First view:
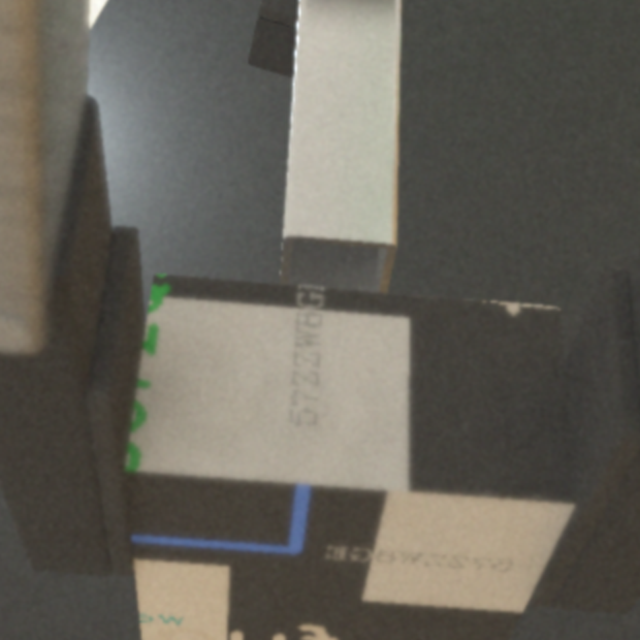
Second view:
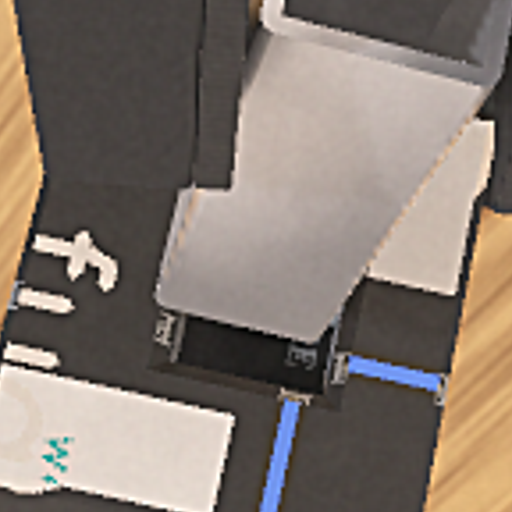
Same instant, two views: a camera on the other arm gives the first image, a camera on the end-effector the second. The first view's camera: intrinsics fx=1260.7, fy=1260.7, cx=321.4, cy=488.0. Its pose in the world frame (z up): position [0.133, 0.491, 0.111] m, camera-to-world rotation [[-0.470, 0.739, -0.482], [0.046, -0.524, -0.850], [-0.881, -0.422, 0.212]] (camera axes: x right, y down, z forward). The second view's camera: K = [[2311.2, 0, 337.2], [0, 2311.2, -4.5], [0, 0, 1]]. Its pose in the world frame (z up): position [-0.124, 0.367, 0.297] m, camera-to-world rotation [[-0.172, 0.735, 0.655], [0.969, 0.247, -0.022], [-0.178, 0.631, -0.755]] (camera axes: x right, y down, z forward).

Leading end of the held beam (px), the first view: (335, 273)
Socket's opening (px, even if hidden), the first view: (339, 382)
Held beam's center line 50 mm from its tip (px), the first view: (347, 8)
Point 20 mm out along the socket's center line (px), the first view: (344, 264)
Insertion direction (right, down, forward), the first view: [-0.04, 0.85, -0.53]
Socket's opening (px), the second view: (264, 297)
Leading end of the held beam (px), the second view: (254, 244)
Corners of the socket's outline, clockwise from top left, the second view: (204, 205), (358, 240), (326, 392), (167, 356)
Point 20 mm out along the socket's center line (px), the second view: (275, 236)
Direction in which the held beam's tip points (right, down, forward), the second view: [-0.16, 0.36, 0.92]
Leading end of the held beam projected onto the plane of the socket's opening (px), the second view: (245, 303)
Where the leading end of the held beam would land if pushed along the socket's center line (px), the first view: (330, 389)
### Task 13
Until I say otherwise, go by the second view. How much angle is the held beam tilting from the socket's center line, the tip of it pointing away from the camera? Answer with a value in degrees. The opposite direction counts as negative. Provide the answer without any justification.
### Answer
1
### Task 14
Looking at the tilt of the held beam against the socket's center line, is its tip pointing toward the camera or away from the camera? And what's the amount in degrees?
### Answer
Away, 1°
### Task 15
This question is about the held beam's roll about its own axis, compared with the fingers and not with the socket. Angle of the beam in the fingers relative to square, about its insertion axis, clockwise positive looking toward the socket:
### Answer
+8°
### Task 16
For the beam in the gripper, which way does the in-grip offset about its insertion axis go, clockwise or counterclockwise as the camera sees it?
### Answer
clockwise
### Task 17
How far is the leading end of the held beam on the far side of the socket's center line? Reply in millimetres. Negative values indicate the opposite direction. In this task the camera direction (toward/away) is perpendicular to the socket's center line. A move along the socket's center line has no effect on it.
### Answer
-1
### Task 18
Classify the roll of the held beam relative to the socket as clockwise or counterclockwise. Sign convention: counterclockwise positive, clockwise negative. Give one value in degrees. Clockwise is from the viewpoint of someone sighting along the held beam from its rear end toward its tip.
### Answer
0
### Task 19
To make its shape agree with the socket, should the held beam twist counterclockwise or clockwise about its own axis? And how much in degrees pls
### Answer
0°
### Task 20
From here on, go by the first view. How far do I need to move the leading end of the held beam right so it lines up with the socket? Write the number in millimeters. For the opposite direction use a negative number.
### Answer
1
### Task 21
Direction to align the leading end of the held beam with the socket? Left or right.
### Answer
Right
